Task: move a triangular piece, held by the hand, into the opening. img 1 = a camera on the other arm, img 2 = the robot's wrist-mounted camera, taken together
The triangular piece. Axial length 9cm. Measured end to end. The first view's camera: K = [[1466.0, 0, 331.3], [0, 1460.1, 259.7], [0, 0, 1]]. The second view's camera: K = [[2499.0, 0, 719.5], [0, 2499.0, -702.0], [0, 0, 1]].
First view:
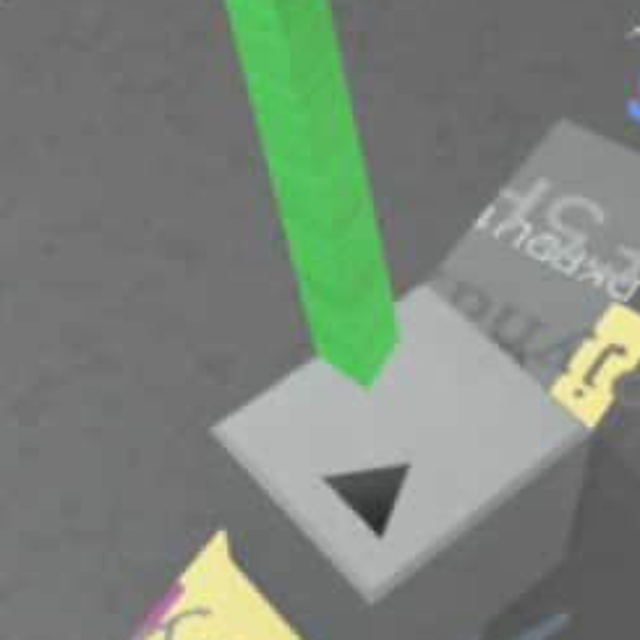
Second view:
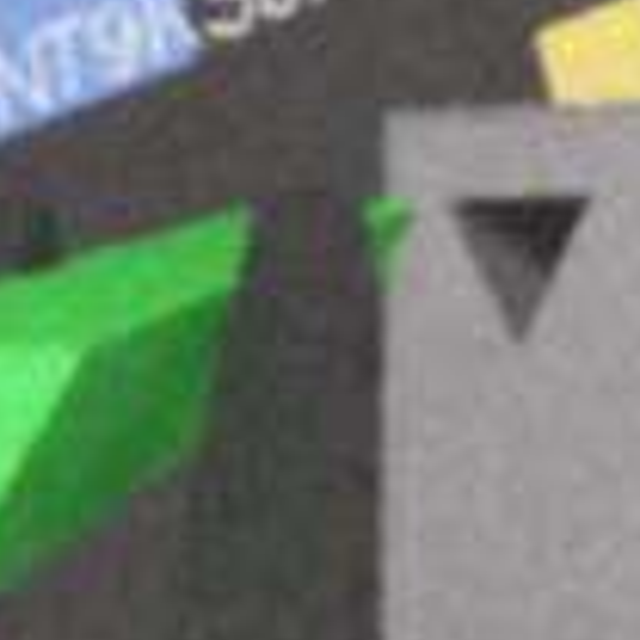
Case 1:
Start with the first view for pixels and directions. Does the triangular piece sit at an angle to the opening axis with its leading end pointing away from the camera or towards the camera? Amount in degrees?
18 deg towards

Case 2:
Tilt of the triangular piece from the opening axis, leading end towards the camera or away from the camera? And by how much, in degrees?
18 deg towards

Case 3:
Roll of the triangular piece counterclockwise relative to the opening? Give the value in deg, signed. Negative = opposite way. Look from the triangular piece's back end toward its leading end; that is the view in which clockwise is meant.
-3

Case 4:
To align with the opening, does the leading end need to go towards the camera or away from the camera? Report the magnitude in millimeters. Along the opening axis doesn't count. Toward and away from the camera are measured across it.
1.0 mm towards

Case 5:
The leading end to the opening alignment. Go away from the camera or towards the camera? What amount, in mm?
1.0 mm towards

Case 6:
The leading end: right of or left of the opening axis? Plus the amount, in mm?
1.4 mm left

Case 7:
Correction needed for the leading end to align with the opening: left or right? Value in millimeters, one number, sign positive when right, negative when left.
1.4

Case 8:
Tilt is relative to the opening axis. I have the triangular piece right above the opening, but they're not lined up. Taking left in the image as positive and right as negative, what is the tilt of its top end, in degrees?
11°

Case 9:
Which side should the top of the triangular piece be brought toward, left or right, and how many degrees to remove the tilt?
Right, 11°

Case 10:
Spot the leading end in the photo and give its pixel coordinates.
[361, 361]

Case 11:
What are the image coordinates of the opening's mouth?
[371, 492]

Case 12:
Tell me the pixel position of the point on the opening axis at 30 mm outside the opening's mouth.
[372, 371]

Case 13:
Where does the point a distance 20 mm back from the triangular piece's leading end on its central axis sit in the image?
[330, 227]

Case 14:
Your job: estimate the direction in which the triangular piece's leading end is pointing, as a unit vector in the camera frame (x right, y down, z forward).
[0.20, 0.82, 0.53]

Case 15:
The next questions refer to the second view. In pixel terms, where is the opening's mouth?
[518, 247]

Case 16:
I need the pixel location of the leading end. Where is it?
[341, 252]

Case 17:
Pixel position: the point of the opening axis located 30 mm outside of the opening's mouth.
[324, 258]

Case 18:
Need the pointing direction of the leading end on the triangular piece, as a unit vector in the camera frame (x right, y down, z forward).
[0.01, 0.29, 0.96]

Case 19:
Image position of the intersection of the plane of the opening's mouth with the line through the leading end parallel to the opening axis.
[537, 241]

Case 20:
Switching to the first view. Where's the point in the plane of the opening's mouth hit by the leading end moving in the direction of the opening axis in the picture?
[361, 486]
